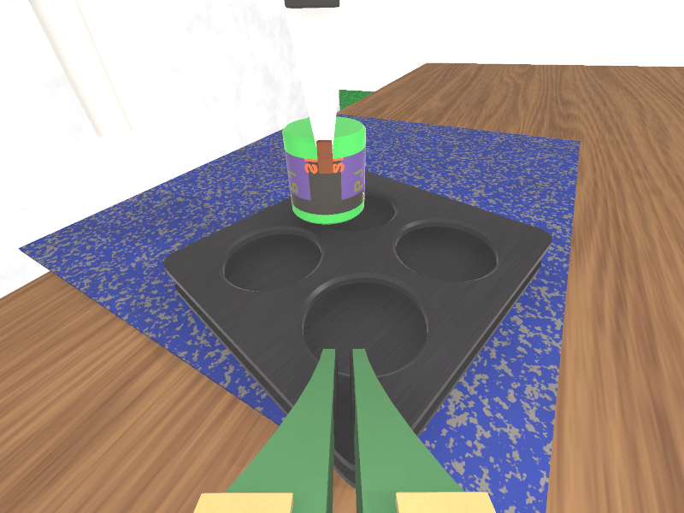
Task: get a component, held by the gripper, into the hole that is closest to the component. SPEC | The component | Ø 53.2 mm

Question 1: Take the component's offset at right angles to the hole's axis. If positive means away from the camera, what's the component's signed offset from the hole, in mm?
-4.9 mm
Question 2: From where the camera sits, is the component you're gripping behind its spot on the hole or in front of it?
In front
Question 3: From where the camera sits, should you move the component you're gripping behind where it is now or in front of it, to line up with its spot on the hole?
Behind
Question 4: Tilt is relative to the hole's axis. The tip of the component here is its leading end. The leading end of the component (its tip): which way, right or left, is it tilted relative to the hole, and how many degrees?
Left, 2°
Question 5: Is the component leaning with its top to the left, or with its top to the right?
Top to the right
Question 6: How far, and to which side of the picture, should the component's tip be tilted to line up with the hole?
2° to the right
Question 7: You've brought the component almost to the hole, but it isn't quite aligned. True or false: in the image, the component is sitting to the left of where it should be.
True
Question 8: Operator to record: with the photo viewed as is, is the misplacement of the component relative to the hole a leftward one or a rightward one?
Leftward
